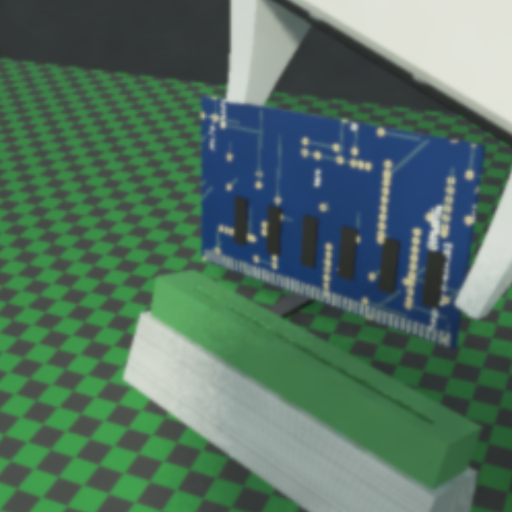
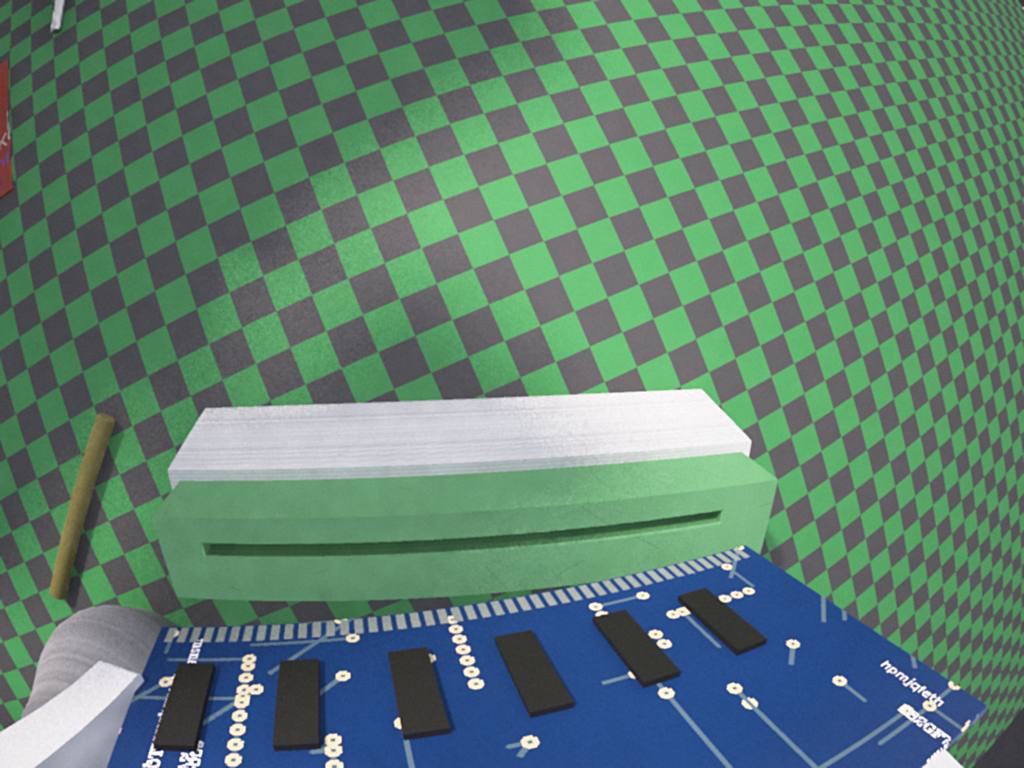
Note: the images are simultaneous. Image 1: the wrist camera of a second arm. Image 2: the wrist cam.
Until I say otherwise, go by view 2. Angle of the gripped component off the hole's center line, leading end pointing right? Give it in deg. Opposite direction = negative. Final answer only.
-8

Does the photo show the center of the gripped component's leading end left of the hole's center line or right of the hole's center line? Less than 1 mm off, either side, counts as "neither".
neither

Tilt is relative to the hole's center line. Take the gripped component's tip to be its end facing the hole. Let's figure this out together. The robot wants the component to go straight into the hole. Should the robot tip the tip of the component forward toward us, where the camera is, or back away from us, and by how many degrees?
Forward toward us, 5 degrees.
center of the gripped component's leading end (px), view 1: (313, 298)
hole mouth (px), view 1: (300, 347)
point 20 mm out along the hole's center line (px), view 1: (314, 287)
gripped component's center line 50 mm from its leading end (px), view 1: (324, 128)
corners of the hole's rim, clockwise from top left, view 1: (194, 289), (200, 288), (431, 418), (425, 420)
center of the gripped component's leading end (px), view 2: (482, 606)
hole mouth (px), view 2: (472, 544)
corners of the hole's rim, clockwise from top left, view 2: (209, 544), (716, 512), (713, 523), (212, 556)
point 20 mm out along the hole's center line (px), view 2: (488, 619)
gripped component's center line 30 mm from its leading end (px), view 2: (553, 751)
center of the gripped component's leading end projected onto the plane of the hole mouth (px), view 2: (470, 545)
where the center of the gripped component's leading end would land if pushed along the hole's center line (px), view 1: (301, 347)
